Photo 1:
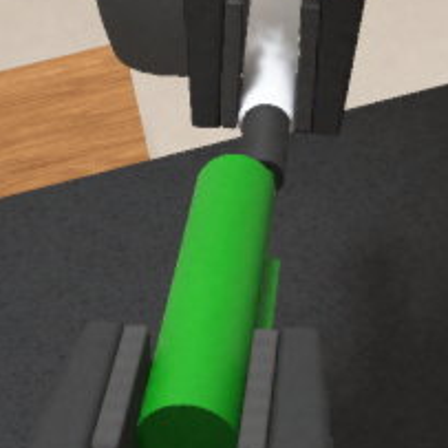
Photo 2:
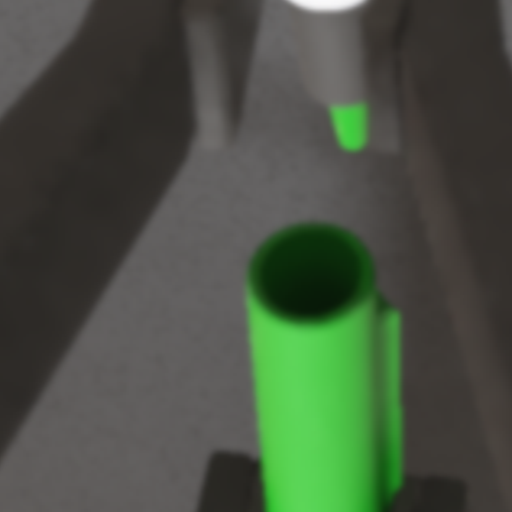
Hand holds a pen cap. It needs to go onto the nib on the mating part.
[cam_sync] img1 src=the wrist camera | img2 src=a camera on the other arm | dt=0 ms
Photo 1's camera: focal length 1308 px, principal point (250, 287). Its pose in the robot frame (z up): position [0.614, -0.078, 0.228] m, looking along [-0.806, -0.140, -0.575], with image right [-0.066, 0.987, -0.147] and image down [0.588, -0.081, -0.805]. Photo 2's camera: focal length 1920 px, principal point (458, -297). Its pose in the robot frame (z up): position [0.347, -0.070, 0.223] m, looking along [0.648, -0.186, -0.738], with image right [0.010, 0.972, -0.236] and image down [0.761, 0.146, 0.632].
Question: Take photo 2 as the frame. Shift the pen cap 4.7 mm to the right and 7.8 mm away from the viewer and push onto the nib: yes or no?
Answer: No. Swing the pen cap's tail end 4° to the right and 6° away from the viewer, pivoting on its leading end. Then make that move, and guide it straight on.
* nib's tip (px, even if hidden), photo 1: (258, 218)
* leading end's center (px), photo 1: (235, 188)
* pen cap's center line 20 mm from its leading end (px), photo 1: (218, 277)
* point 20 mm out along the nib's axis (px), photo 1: (250, 320)
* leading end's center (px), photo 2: (310, 272)
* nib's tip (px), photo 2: (353, 137)
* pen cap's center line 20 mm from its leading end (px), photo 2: (319, 416)
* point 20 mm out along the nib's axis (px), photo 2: (369, 265)
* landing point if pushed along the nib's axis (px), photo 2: (304, 236)
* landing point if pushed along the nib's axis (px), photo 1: (238, 163)
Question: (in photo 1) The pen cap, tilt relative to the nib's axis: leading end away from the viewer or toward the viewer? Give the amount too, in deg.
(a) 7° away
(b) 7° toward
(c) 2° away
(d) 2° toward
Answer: a
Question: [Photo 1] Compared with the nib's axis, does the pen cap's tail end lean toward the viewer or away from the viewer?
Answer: toward
